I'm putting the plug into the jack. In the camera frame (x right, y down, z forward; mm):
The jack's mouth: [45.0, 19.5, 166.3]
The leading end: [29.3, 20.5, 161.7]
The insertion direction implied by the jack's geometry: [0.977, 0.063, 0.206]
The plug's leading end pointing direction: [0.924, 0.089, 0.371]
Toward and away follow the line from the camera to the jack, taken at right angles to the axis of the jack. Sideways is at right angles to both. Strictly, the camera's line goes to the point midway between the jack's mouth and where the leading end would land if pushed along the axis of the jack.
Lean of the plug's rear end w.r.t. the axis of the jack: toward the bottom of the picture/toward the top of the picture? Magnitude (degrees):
1 degree up

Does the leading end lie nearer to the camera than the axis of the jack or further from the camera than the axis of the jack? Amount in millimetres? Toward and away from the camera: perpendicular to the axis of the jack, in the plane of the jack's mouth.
1.1 mm nearer

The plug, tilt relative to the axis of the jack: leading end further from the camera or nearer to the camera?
further

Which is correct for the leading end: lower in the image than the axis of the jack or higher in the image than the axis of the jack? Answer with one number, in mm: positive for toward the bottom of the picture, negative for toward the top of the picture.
2.1
